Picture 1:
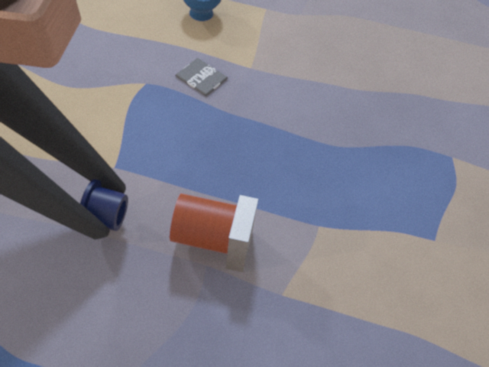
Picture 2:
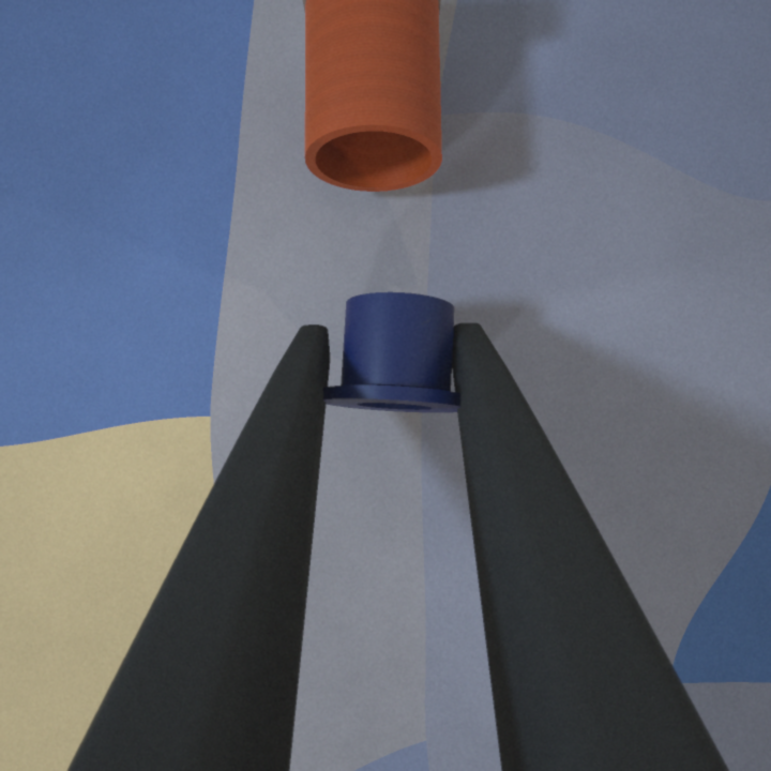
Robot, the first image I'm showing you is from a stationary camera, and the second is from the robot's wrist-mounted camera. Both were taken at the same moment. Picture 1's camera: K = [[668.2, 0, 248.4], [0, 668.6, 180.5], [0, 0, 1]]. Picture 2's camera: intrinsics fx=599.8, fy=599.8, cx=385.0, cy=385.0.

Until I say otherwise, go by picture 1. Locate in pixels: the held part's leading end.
(121, 212)

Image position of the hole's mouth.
(175, 217)

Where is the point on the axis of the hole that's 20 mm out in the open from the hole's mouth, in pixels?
(134, 208)

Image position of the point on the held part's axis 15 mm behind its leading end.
(91, 204)

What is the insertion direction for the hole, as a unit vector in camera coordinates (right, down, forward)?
[0.98, 0.21, -0.05]

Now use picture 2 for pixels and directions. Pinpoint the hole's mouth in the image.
(373, 162)

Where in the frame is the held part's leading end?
(400, 306)

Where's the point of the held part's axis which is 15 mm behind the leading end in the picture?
(395, 396)

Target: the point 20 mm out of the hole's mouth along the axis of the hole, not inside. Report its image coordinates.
(374, 276)

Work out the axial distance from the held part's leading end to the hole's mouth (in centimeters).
2.53 cm

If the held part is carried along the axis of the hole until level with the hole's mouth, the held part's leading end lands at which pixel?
(398, 160)

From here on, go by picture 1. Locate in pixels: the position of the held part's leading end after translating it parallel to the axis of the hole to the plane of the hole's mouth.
(173, 224)

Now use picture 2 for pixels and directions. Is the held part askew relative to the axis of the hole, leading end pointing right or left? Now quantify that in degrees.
Right, 3.8°

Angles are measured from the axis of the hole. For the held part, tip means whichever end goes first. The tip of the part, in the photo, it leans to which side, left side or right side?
right

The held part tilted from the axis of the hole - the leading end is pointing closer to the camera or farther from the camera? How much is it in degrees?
0.0°

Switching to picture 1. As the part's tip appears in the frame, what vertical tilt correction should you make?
Tip tilted up

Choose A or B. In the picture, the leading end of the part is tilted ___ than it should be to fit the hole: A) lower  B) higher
A
